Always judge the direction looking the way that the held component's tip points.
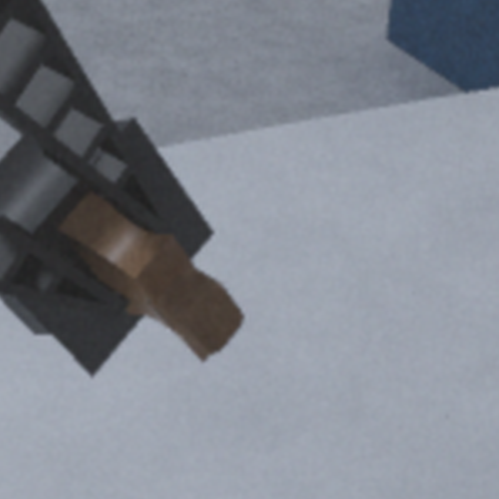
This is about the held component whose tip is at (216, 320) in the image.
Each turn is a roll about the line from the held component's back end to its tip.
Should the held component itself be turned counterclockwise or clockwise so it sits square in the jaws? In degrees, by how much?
Clockwise, 10.4°

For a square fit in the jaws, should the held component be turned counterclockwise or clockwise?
Clockwise
